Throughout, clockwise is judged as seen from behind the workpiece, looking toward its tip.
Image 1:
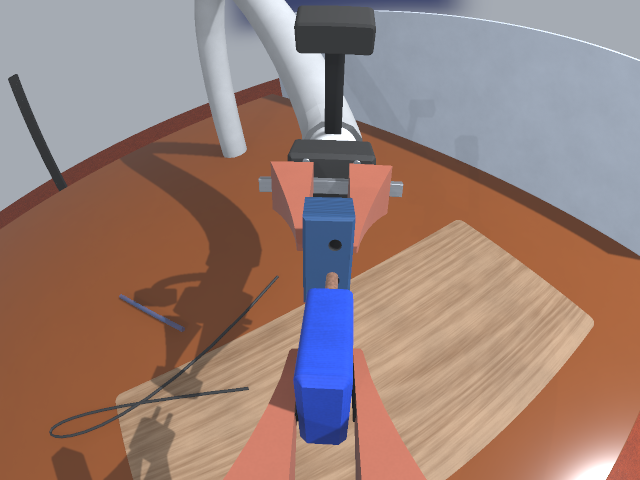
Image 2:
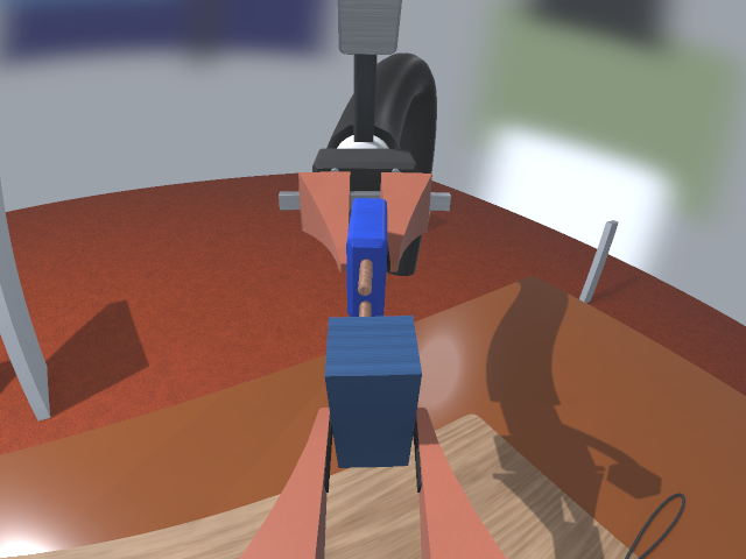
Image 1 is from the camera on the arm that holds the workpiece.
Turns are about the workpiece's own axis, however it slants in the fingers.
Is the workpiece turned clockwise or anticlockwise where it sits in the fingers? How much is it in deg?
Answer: 0°
